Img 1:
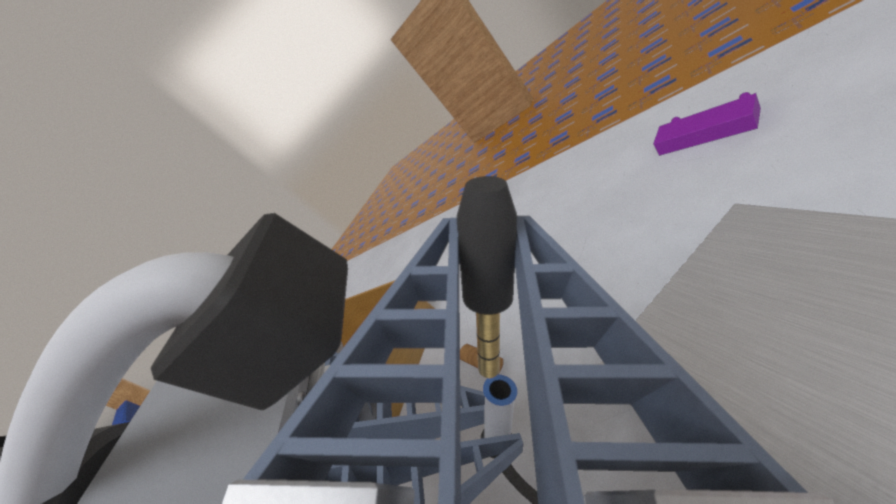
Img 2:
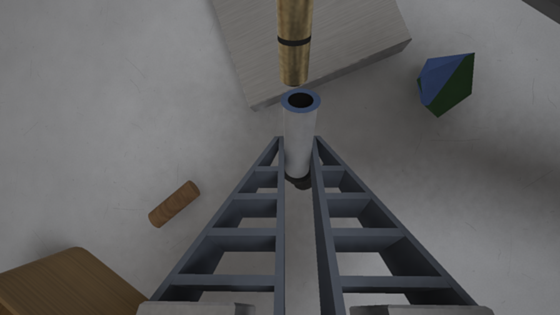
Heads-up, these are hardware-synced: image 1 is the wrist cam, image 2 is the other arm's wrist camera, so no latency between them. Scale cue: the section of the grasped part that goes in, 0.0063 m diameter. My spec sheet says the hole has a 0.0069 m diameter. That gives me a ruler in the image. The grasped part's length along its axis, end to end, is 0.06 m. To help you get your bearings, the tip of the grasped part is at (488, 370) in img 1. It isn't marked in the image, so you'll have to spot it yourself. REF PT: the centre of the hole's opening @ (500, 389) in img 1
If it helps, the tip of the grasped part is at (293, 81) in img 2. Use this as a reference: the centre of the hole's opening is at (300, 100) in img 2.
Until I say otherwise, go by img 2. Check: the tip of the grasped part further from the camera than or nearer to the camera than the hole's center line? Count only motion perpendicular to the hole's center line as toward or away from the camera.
nearer
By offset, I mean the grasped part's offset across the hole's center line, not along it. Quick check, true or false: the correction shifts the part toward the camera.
False
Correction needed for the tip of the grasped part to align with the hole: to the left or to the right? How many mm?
right, 1.9 mm
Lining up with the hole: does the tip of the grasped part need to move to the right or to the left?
right
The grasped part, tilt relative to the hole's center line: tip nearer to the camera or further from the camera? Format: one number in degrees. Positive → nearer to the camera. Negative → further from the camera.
-1
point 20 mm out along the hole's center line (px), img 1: (502, 347)
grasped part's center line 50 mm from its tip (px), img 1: (486, 226)
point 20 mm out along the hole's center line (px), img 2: (305, 10)
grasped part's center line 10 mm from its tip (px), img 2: (294, 32)
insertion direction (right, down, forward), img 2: [0.03, 0.62, 0.79]
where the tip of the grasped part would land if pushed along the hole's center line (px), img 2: (292, 107)
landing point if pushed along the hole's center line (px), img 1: (488, 385)
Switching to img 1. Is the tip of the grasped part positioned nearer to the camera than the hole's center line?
no
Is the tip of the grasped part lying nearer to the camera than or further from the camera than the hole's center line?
further
